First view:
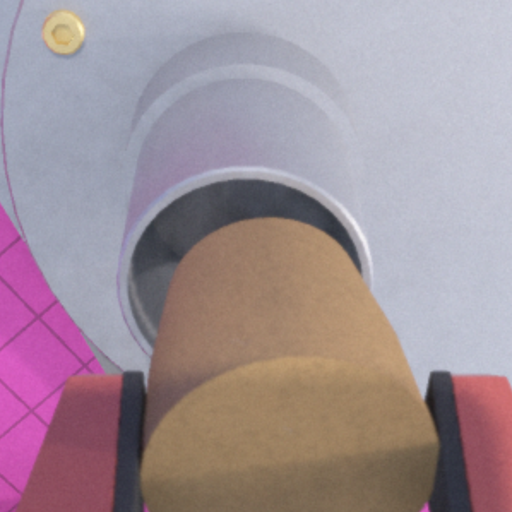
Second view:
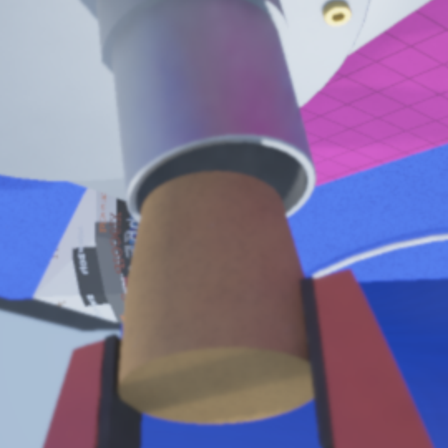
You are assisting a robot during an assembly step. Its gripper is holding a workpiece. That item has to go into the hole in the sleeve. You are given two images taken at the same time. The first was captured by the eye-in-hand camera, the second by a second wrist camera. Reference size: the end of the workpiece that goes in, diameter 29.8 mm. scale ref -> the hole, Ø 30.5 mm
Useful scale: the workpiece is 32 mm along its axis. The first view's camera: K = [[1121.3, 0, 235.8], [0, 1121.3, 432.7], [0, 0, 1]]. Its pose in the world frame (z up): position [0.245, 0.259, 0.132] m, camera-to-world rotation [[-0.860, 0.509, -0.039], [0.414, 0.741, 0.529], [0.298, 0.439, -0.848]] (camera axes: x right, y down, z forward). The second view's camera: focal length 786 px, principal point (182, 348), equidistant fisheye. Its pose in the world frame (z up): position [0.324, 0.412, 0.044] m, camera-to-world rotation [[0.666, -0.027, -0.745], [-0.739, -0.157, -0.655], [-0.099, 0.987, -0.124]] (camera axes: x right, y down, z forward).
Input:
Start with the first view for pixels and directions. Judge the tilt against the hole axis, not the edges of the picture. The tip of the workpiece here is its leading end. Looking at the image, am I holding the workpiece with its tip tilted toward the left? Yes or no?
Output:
Yes

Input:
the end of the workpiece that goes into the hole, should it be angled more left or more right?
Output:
right

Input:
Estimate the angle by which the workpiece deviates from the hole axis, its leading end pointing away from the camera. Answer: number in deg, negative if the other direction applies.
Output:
-5

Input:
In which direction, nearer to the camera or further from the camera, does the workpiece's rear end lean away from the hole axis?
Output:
further

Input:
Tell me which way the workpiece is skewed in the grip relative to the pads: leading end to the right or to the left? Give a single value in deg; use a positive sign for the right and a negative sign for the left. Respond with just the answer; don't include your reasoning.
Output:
-4

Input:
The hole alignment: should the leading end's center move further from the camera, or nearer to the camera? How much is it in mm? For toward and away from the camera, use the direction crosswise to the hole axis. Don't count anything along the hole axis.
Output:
0.2 mm nearer
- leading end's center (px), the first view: (263, 303)
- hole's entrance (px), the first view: (245, 289)
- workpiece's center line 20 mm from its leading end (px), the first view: (279, 402)
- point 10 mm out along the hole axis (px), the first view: (245, 328)
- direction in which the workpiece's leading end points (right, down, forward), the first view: [-0.07, -0.65, 0.76]
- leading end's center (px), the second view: (212, 214)
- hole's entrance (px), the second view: (222, 194)
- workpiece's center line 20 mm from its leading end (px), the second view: (217, 317)
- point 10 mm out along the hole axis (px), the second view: (231, 244)
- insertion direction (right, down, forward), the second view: [-0.12, -0.92, 0.36]
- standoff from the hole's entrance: 3.3 mm
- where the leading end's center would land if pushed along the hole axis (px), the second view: (209, 198)
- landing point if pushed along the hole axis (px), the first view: (263, 290)

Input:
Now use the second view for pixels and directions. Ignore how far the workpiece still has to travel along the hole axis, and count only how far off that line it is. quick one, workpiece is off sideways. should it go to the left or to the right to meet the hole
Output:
to the right
